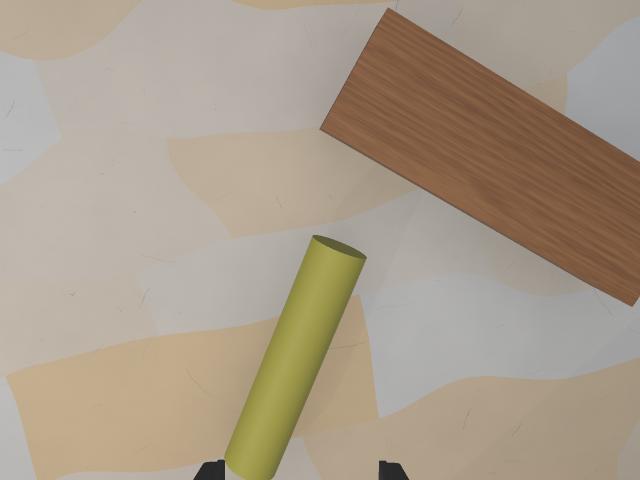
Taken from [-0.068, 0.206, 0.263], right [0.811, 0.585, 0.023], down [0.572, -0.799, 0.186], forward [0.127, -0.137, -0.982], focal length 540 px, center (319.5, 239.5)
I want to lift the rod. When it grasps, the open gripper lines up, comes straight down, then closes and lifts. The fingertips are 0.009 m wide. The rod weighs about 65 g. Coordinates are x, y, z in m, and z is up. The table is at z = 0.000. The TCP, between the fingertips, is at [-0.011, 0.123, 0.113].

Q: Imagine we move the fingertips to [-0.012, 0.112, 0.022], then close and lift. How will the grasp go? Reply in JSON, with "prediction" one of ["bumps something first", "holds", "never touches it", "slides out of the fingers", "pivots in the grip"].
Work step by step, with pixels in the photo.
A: Open fingertips: [238, 371] and [337, 372]
Their height above the table: 0.022 m
Way in: clear.
The fingers overlap it by 0.006 m from their tips.
They meet a corner or a slope.
That's too steep for friction to hold.
Answer: {"prediction": "slides out of the fingers"}

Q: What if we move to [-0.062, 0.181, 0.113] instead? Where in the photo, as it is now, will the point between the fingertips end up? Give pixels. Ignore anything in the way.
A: [273, 225]

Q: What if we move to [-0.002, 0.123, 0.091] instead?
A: [323, 446]
